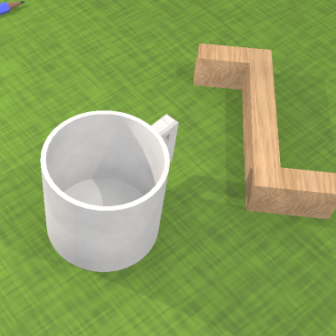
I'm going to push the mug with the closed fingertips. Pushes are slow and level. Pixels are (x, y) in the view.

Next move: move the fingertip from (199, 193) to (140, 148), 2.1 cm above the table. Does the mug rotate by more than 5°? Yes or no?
Yes

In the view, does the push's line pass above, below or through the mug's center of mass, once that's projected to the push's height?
Above it

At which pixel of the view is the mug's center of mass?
(109, 193)

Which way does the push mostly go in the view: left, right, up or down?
left
